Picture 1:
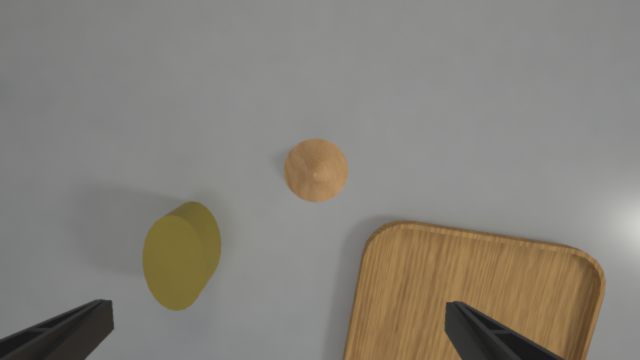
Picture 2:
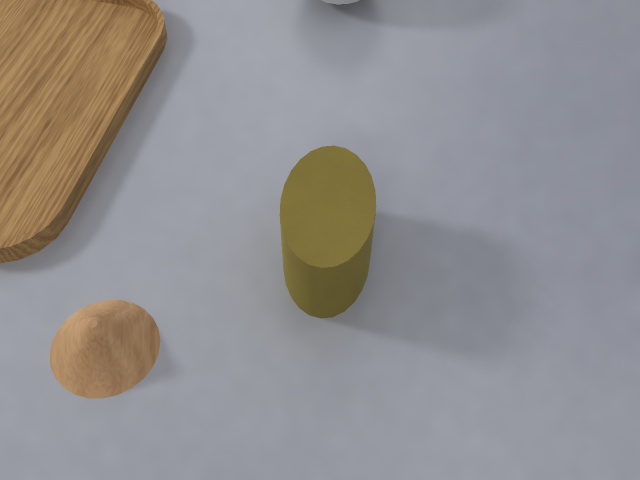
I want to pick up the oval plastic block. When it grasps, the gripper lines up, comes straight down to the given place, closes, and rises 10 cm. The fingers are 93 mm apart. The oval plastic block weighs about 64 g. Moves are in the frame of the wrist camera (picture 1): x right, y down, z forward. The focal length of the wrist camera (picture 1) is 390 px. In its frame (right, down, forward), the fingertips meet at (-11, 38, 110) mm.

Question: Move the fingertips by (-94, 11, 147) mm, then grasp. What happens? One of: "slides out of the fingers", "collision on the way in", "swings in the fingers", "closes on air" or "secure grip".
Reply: secure grip
